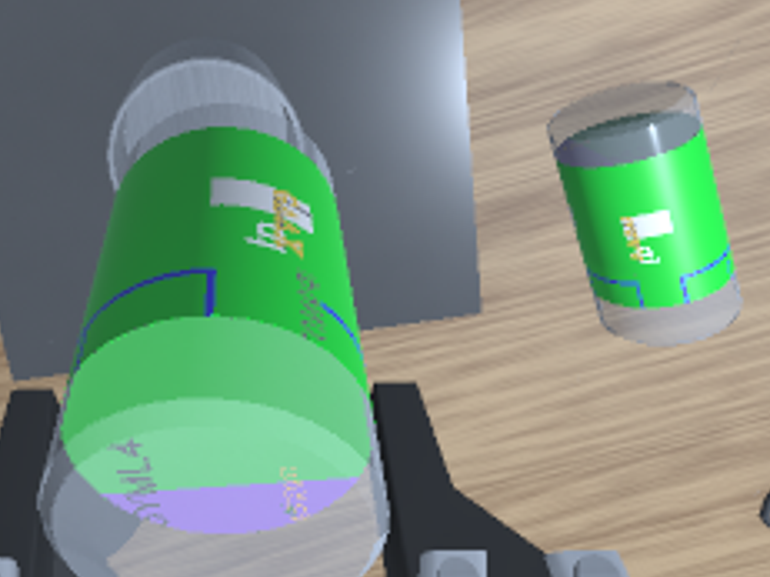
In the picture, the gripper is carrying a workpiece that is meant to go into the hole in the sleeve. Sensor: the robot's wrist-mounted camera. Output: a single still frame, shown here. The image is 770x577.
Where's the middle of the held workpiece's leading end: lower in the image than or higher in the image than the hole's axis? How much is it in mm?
higher, 0.2 mm

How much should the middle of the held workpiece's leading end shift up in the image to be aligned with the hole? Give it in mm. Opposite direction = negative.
-0.2

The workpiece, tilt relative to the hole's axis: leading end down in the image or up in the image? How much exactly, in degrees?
up, 15°

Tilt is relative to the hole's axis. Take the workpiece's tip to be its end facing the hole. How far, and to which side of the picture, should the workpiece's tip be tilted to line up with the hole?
3° to the left

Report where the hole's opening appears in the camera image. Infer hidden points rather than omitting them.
(205, 158)

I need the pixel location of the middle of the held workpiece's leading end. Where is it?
(225, 194)

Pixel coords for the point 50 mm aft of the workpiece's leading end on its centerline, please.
(217, 379)

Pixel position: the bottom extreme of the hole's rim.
(205, 245)

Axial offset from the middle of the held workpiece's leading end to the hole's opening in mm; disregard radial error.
Unclear from nearly end-on: about 21 to 40 mm. A look from the side would help.

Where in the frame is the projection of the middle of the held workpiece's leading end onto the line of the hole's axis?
(206, 195)

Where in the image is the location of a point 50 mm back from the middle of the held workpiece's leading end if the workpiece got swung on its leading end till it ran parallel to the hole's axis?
(236, 299)

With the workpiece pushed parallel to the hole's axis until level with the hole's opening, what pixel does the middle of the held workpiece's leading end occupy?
(221, 157)
